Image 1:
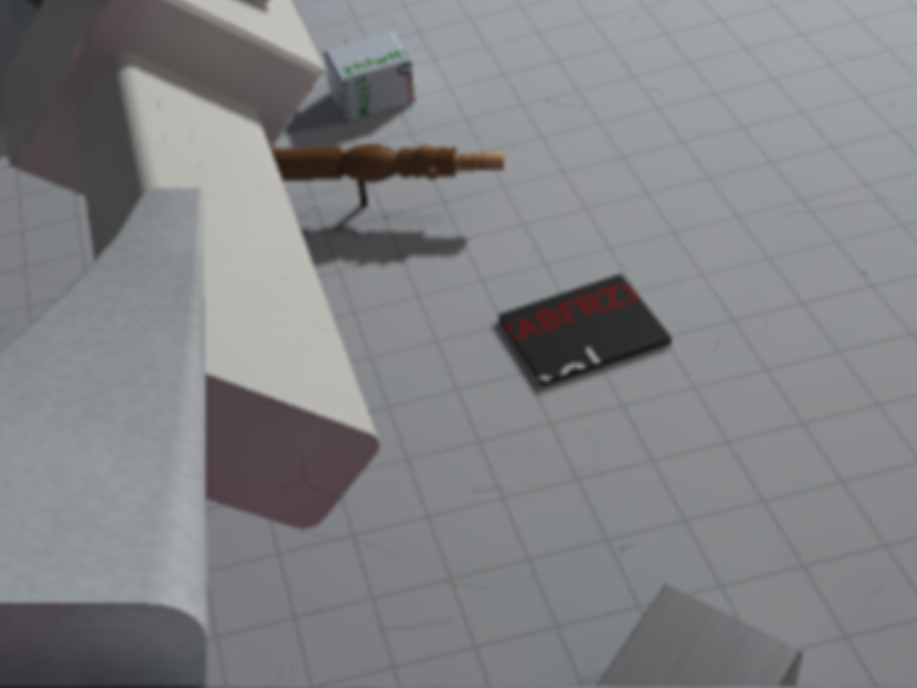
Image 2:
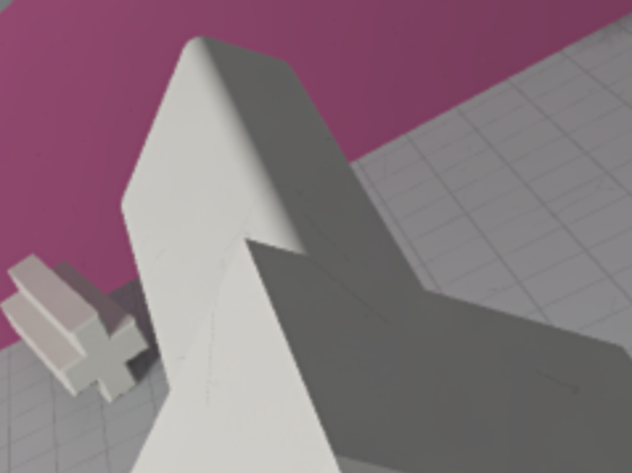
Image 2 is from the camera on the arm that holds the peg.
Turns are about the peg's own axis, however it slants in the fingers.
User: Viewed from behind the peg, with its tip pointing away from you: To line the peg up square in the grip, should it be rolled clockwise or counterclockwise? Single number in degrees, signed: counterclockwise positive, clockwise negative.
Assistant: 16.1

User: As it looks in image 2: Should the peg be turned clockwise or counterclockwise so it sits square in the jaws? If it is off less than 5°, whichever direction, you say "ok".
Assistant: Counterclockwise

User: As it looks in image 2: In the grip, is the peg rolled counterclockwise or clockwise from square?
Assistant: Clockwise
